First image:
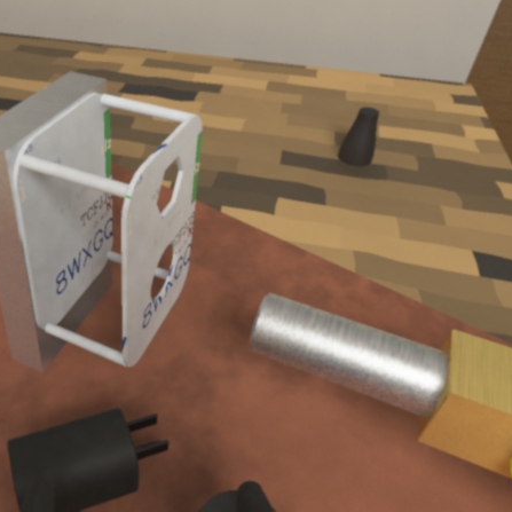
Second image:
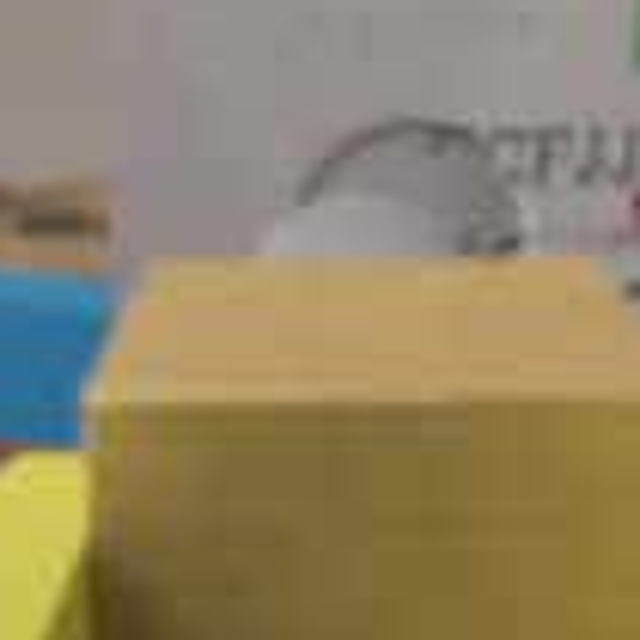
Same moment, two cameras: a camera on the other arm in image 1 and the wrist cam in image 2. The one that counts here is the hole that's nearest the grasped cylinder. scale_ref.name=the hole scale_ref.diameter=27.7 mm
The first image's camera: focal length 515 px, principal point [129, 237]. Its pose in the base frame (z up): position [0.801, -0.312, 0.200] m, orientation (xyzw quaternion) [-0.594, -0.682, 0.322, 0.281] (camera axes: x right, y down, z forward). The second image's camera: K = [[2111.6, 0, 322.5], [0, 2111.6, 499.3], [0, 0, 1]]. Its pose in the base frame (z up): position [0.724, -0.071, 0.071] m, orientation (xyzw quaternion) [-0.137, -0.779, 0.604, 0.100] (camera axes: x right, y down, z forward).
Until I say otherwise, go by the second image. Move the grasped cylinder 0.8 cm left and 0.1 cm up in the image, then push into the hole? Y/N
No. That move goes the wrong way. Shift the grasped cylinder 0.8 cm right and 0.1 cm up in the image. Then push it straight in.
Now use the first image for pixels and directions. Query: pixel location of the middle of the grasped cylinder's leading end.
[257, 320]
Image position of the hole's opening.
[165, 272]
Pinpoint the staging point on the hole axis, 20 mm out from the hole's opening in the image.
[205, 286]
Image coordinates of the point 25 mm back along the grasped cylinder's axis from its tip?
[317, 341]
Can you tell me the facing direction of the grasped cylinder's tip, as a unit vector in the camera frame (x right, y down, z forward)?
[-0.89, -0.29, 0.36]
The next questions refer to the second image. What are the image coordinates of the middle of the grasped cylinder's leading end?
[359, 314]
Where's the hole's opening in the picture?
[415, 245]
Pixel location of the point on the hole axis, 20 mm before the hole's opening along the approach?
[422, 268]
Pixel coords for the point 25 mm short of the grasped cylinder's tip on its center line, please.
[363, 358]
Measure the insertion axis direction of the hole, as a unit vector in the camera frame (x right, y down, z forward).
[0.00, -0.25, 0.97]
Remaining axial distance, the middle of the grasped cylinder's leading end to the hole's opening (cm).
4.7 cm
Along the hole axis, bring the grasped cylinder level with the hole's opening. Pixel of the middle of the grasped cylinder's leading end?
[354, 253]
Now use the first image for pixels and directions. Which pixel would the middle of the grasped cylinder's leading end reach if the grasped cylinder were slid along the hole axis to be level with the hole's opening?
[158, 284]
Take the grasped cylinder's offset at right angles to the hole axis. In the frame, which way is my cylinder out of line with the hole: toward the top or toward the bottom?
bottom
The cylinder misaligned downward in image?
Yes
